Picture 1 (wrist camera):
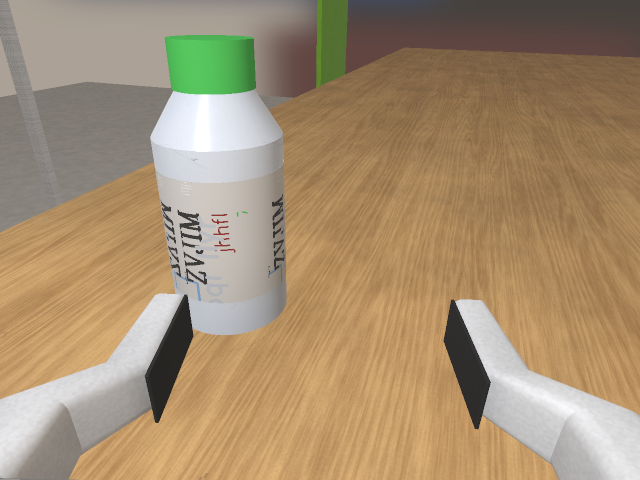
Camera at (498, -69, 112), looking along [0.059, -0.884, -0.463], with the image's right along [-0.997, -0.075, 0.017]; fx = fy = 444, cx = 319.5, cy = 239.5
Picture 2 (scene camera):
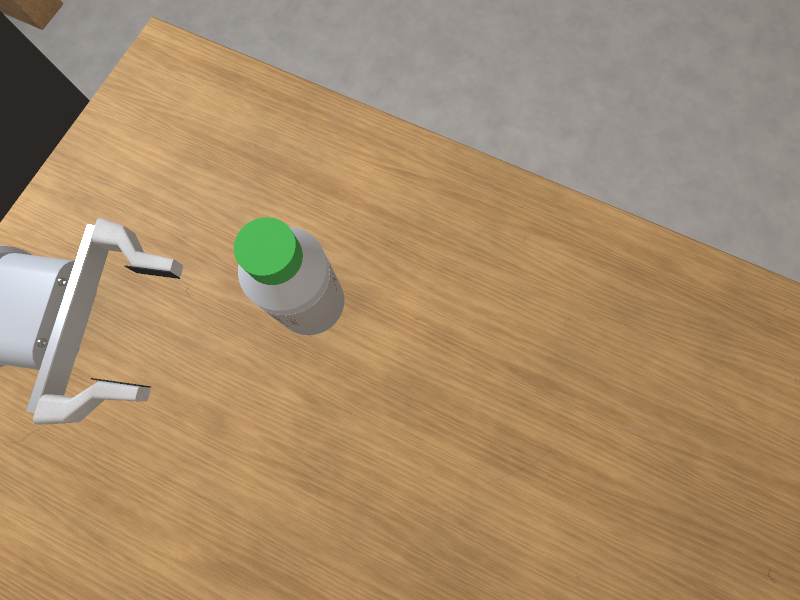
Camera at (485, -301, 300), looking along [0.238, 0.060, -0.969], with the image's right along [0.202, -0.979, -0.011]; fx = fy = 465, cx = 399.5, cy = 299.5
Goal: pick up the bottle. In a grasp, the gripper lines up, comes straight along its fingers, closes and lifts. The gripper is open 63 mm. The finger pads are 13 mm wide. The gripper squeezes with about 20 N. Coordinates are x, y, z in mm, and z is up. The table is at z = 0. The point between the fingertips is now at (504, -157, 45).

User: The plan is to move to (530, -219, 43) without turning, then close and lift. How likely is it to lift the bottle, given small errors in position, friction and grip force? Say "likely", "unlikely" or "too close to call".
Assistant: unlikely

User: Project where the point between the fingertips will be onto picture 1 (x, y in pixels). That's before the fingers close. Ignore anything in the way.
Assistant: (262, 215)

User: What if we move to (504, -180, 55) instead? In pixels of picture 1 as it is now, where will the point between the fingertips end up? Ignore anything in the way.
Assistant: (325, 237)

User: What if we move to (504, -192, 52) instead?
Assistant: (327, 228)

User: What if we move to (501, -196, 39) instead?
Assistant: (337, 259)

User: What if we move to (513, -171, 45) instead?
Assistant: (291, 285)

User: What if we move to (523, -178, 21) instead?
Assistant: (261, 335)

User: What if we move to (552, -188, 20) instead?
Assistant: (182, 312)

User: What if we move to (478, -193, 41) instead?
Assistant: (409, 264)
